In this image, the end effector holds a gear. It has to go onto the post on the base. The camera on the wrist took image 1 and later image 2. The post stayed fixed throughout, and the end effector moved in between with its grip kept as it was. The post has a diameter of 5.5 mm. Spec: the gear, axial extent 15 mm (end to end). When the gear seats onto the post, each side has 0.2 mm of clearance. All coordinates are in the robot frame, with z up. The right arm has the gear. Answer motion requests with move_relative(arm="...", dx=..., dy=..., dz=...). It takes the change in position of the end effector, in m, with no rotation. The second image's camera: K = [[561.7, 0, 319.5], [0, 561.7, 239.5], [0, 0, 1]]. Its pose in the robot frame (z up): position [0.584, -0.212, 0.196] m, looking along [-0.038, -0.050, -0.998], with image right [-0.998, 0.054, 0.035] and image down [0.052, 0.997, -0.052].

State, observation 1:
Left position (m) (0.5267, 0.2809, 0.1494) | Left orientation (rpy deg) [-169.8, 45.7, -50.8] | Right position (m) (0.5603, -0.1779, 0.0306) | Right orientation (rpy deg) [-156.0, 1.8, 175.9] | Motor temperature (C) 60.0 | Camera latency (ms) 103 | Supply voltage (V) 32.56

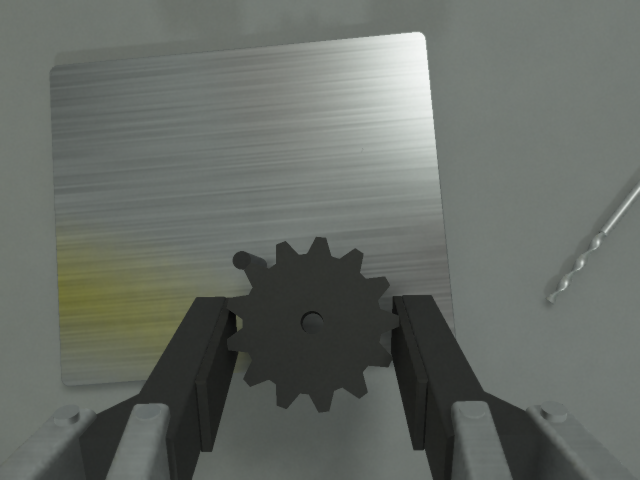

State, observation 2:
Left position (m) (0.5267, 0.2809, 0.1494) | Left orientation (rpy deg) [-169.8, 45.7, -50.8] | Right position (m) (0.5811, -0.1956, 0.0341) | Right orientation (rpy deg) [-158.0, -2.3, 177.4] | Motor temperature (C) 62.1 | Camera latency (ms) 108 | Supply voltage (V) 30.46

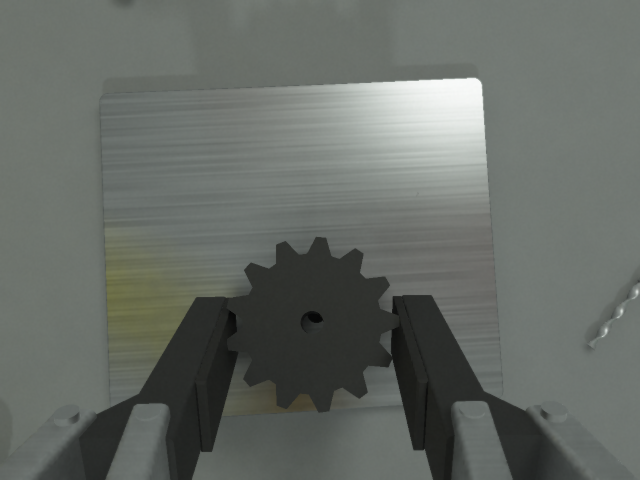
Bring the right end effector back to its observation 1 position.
move_relative(arm="right", dx=-0.0208, dy=0.0177, dz=-0.0035)

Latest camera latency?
108 ms
